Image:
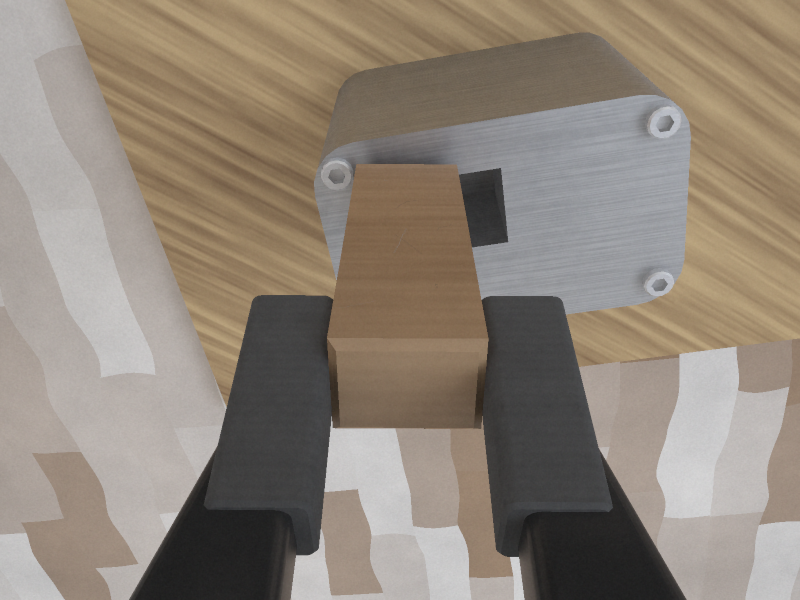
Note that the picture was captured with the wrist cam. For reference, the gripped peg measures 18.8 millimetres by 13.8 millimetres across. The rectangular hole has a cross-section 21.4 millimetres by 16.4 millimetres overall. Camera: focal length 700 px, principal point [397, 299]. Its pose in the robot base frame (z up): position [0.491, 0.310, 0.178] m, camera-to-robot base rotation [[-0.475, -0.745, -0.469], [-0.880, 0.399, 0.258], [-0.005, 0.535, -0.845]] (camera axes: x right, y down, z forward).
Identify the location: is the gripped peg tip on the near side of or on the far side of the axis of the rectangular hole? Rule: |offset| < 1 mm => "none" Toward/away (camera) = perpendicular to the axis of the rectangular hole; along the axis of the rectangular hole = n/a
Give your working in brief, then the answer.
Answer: Tip at [406, 196], rectangular hole at [451, 214]
Gap along the axis ≈ 3.3 mm
Pushed straight in, it lands at [406, 189]
Its miss has a component of 28.6 px to the near side
Scale that way ≈ 4.61 px/mm
Offset = 28.6 / 4.61 = 6.2 mm
Final answer: near side

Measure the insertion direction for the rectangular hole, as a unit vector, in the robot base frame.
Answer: [0.00, 0.00, -1.00]

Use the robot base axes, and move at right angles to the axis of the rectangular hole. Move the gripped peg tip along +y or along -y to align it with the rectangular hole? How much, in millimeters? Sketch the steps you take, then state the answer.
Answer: Move right ≈ 8.6 mm, along [-0.39, -0.92, 0.00]
Move to the far side ≈ 6.2 mm, along [-0.92, 0.39, 0.00]
y: 8.6 × -0.92 + 6.2 × 0.39 = -5.5 mm
Final answer: -y, 5.5 mm

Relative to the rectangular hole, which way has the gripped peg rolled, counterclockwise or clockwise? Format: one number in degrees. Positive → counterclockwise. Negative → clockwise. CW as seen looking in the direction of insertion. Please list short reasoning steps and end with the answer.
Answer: Across its tip, its midline runs from [363, 196] to [449, 196]
Matched to the rectangular hole, that would run from [364, 202] to [448, 189]
So it's rolled about 10° clockwise
Final answer: -10

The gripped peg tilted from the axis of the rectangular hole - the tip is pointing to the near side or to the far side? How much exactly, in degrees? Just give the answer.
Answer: far side, 1°

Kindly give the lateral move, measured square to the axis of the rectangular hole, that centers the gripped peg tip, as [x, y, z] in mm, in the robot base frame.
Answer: [-9.1, -5.5, 0.0]

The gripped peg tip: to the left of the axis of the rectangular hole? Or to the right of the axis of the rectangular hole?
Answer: left

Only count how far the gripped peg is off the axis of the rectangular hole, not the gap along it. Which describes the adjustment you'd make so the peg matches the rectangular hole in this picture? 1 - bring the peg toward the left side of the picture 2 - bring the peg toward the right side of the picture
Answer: 2

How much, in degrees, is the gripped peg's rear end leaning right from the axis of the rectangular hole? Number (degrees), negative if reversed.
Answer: 0
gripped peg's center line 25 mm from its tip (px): [406, 256]
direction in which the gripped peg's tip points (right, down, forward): [0.01, -0.52, 0.86]
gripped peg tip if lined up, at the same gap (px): [452, 221]
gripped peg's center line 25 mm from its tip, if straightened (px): [407, 259]
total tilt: 1°
